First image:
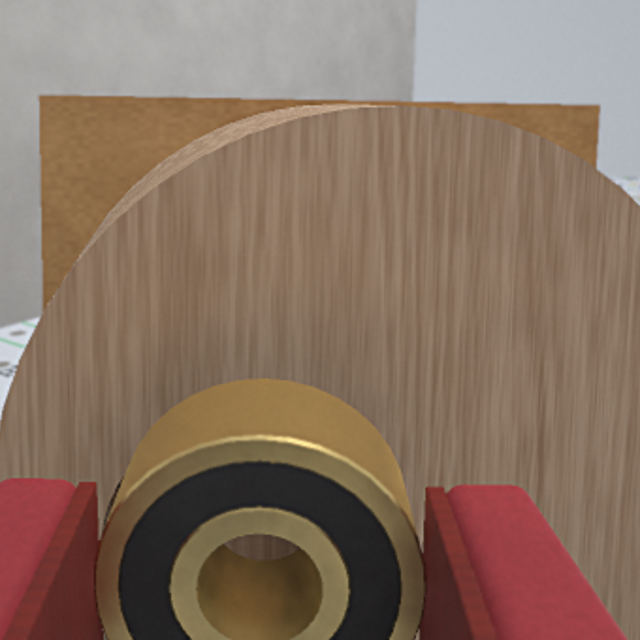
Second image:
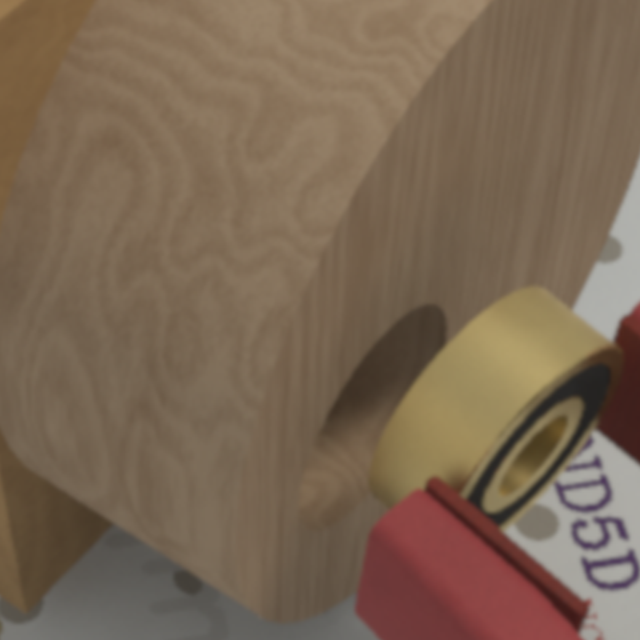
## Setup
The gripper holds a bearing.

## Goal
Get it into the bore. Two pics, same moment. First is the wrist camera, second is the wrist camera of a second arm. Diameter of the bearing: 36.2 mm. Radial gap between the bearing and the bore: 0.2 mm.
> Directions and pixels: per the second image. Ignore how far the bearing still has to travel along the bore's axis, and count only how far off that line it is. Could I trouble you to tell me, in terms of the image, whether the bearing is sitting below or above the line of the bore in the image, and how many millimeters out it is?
Above, 8.8 mm
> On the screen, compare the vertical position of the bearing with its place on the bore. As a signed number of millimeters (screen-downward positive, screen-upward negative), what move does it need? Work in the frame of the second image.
+8.8 mm
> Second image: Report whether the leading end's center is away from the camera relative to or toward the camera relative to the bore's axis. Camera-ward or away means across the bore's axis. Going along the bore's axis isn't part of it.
Toward
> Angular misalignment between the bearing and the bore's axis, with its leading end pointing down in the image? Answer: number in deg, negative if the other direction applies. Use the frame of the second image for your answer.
-9
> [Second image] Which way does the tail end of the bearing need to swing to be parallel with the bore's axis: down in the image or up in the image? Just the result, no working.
Up
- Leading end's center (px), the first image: [263, 512]
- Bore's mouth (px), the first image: [231, 538]
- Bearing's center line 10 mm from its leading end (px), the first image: [260, 568]
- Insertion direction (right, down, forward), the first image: [-0.14, -0.10, 0.99]
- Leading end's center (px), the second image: [461, 396]
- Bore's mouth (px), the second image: [374, 419]
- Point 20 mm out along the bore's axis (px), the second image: [492, 488]
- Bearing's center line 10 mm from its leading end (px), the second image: [515, 440]
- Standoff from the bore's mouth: 11.4 mm
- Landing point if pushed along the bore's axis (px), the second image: [392, 357]
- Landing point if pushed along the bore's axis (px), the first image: [254, 466]
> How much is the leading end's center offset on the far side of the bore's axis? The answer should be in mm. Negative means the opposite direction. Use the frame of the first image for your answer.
-10.0
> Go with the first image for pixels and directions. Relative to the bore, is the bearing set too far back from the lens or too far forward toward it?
Too far forward toward the lens, 10.0 mm.
